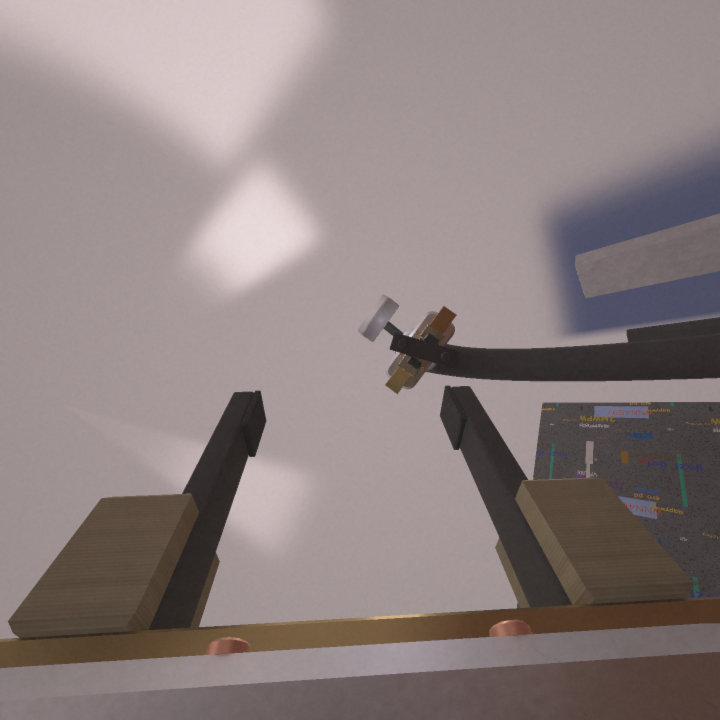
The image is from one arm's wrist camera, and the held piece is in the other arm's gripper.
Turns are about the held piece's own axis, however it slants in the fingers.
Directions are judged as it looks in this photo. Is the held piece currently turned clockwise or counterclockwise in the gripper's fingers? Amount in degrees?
counterclockwise, 19 degrees
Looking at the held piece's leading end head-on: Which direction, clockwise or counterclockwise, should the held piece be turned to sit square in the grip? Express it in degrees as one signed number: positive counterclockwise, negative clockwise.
-19
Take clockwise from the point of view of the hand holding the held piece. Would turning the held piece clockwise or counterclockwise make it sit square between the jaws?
counterclockwise
